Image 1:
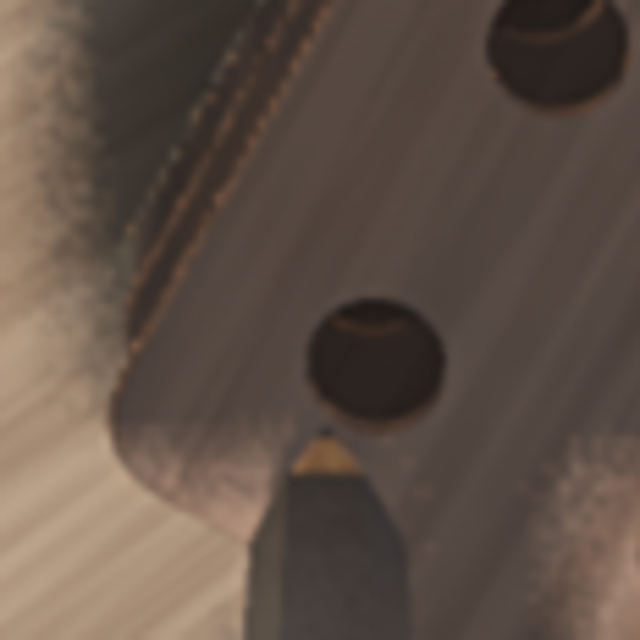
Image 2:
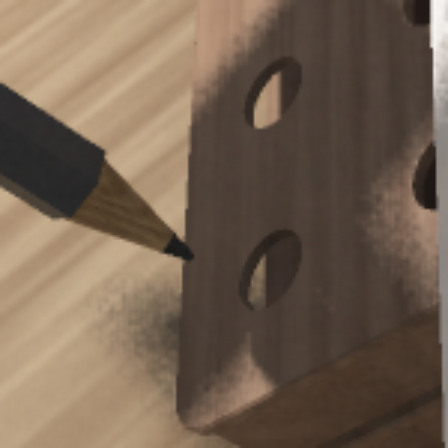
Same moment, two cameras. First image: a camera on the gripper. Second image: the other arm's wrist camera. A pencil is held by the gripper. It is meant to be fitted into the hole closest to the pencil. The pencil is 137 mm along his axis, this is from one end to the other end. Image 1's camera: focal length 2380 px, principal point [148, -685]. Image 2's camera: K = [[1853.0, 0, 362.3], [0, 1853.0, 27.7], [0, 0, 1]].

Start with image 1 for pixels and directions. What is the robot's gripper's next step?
Swing the pencil's back end 8 degrees away from the camera, pivoting on its leading end. Shift the pencil 3.9 mm right. Then push it straight in.
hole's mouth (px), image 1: [376, 366]
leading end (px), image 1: [327, 435]
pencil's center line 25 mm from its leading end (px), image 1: [327, 594]
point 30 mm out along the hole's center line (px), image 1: [387, 603]
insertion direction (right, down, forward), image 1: [0.07, -0.08, 0.99]
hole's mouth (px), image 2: [270, 269]
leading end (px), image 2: [191, 257]
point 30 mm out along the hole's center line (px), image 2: [89, 161]
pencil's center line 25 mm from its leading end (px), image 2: [28, 152]
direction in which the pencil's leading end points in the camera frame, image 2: [0.72, 0.54, 0.43]
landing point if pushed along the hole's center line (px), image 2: [250, 292]
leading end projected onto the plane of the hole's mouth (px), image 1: [326, 364]
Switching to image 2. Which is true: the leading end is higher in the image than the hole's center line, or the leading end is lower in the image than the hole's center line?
lower
